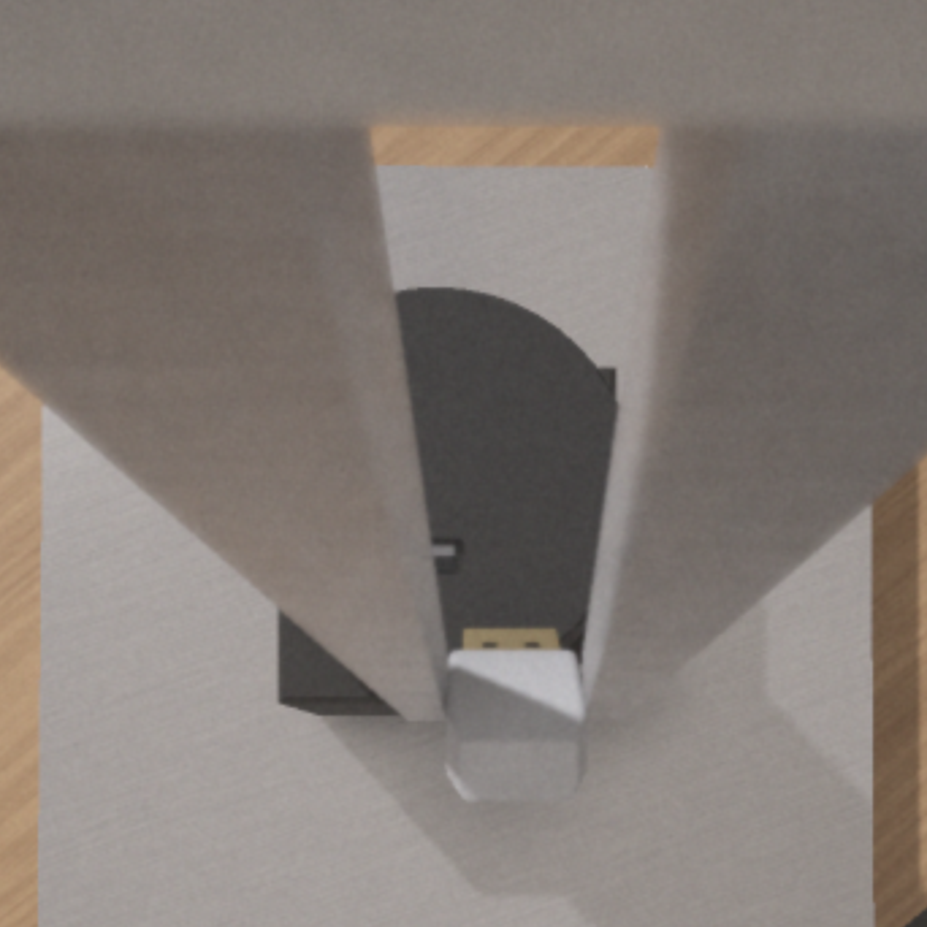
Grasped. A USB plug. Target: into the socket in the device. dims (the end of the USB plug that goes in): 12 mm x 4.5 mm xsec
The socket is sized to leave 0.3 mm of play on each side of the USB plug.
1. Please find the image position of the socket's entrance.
(417, 556)
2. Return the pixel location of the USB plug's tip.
(509, 644)
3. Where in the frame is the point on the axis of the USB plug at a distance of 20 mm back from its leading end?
(514, 711)
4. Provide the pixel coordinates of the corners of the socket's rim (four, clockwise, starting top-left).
(371, 537), (464, 537), (464, 575), (371, 574)
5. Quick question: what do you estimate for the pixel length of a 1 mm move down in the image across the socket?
7.3
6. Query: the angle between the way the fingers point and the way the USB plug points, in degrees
40
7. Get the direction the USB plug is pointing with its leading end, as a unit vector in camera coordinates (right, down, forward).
[-0.03, -0.45, 0.89]
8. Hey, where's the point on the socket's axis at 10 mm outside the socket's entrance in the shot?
(412, 542)
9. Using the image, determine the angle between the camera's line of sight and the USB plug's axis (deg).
22
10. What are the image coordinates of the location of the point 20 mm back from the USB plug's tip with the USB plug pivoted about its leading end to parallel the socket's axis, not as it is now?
(510, 626)
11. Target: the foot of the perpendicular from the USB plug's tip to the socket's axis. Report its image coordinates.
(413, 545)
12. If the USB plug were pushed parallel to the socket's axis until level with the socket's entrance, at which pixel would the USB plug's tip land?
(509, 650)
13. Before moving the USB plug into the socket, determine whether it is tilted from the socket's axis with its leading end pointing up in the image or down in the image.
Up
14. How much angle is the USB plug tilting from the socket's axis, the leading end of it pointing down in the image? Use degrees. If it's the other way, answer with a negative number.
-28
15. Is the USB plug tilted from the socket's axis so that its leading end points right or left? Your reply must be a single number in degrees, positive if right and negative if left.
-1
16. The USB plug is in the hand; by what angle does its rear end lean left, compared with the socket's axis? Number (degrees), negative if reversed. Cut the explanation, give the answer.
-1
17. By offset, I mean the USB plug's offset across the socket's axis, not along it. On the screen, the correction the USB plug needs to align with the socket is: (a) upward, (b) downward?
(a) upward
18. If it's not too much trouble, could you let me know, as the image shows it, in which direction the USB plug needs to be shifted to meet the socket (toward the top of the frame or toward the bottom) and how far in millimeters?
Toward the top of the frame, 12.9 mm
